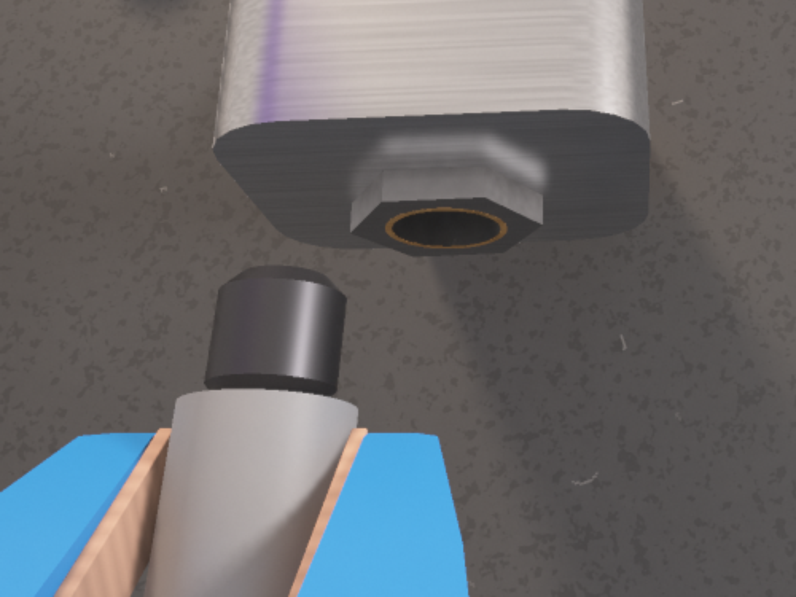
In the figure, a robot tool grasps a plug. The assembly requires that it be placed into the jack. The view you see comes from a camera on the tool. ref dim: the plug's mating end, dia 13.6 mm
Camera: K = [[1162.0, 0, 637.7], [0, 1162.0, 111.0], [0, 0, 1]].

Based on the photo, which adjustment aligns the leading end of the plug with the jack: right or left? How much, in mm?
right, 18 mm
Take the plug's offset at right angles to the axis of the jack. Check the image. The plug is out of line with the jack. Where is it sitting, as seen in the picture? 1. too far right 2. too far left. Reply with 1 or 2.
2
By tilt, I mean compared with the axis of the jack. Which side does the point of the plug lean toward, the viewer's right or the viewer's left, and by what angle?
The viewer's right, 3°
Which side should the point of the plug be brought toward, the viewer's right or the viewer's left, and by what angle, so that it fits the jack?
The viewer's left, 3°
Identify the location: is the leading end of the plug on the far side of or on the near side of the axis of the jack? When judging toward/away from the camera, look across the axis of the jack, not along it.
near side
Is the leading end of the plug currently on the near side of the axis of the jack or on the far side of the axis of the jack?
near side
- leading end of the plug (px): [286, 278]
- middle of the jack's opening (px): [446, 229]
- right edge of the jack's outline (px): [500, 230]
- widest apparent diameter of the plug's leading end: 89 px
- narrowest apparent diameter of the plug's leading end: 24 px
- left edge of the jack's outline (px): [391, 227]
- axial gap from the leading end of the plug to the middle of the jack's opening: 12 mm
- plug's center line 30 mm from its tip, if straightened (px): [261, 569]
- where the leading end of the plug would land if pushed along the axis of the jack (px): [294, 178]
